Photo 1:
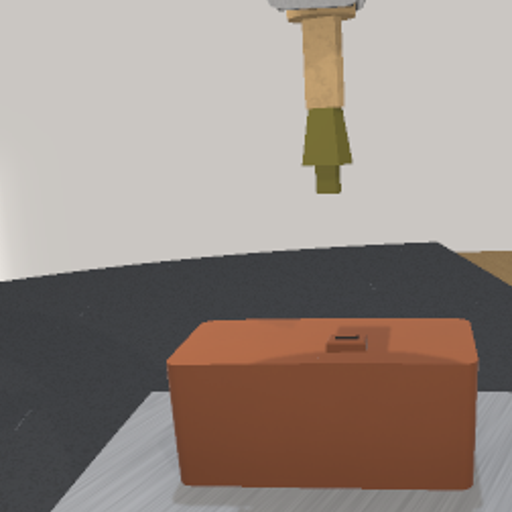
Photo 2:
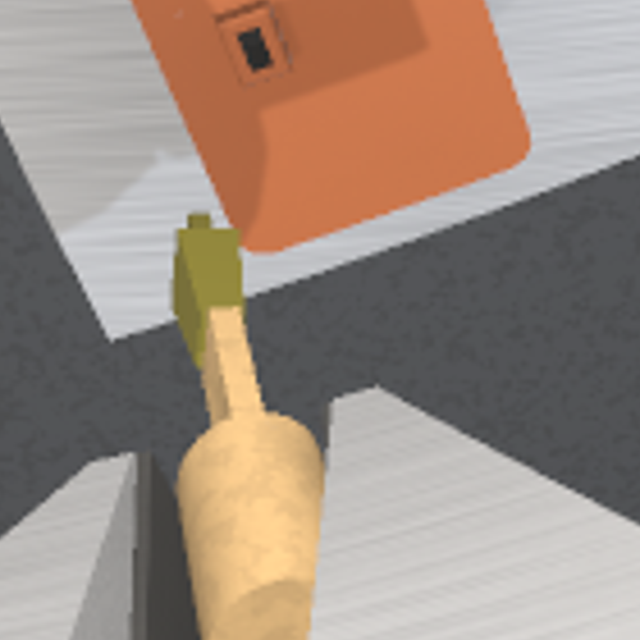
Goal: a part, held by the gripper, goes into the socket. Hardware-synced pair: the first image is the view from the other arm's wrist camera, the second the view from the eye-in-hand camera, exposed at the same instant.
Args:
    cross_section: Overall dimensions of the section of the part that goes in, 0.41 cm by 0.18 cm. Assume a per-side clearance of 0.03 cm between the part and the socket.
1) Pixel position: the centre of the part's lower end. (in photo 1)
(328, 193)
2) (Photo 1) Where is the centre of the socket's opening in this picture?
(347, 337)
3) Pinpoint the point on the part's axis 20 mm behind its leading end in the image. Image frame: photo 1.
(324, 82)
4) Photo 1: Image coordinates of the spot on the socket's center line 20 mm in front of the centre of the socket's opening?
(343, 237)
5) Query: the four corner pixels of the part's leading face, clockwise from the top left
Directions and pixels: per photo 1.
(316, 193), (321, 193), (341, 193), (336, 193)
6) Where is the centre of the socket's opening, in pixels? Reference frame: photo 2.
(255, 49)
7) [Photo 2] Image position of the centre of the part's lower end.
(197, 232)
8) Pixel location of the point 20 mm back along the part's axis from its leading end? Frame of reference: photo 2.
(228, 378)
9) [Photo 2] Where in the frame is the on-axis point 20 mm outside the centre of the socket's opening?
(277, 159)
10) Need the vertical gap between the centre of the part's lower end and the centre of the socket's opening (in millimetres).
29.2
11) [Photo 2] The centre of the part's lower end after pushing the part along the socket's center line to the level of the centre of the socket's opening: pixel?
(176, 61)
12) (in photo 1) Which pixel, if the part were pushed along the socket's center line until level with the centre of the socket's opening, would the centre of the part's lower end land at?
(334, 349)
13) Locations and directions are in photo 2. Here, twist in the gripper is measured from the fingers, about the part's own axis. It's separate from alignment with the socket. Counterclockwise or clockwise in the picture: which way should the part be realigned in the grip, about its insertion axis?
counterclockwise
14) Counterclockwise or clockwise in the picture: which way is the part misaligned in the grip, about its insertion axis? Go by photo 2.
clockwise
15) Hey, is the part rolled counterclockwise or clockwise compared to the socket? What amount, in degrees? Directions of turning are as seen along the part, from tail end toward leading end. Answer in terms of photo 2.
24° clockwise
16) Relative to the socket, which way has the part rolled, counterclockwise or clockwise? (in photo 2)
clockwise
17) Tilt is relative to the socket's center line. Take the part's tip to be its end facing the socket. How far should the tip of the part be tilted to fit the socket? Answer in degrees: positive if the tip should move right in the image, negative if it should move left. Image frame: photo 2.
+3°
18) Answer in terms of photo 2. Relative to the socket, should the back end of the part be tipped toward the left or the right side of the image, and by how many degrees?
Toward the left side, 3 degrees
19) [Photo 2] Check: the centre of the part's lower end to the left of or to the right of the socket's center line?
left
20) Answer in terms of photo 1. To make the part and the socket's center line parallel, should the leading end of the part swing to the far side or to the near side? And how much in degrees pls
3° to the far side
